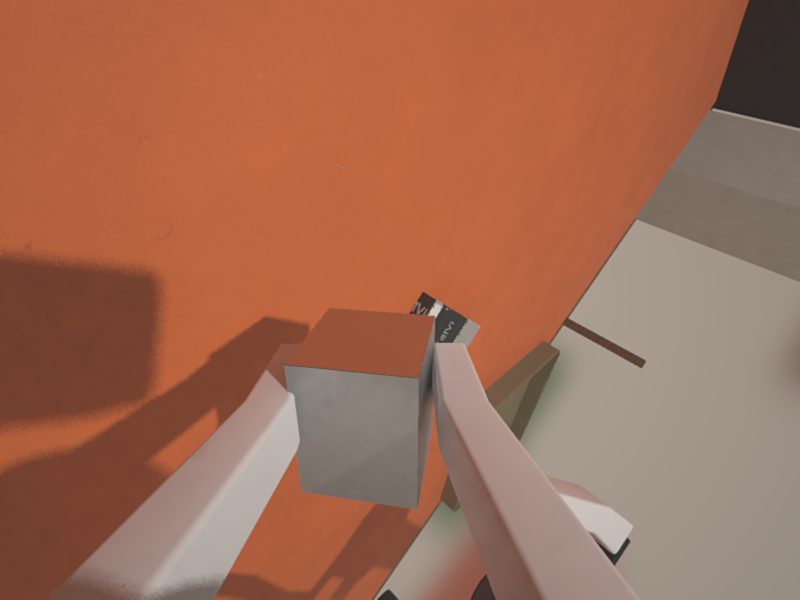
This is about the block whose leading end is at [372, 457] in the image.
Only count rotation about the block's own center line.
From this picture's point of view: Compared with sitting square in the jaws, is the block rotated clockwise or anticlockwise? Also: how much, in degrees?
Clockwise, 11°
